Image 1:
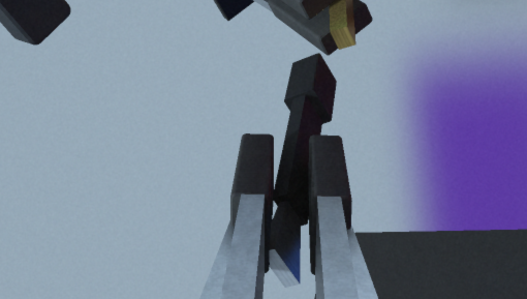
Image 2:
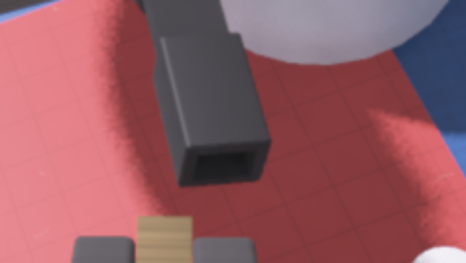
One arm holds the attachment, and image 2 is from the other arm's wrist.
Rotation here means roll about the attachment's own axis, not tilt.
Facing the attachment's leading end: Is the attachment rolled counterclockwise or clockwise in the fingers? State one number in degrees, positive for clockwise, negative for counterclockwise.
29

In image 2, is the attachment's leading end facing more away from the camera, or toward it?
toward

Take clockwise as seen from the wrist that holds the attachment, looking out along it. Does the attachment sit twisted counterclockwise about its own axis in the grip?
yes
